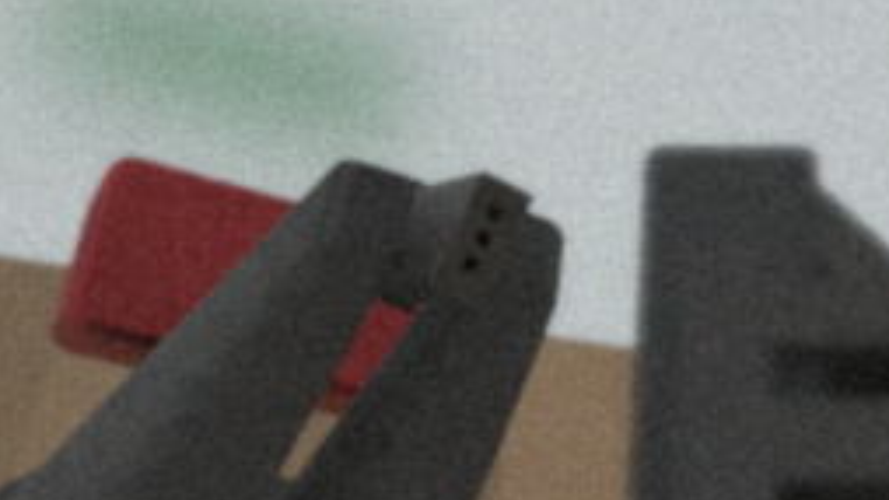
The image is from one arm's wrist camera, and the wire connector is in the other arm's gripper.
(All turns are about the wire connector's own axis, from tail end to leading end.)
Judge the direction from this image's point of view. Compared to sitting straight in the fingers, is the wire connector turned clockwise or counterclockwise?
clockwise

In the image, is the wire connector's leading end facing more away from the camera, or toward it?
toward

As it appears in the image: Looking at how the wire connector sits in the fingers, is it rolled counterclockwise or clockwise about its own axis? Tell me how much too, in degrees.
clockwise, 9°

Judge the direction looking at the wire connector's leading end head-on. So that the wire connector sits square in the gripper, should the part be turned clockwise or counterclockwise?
counterclockwise
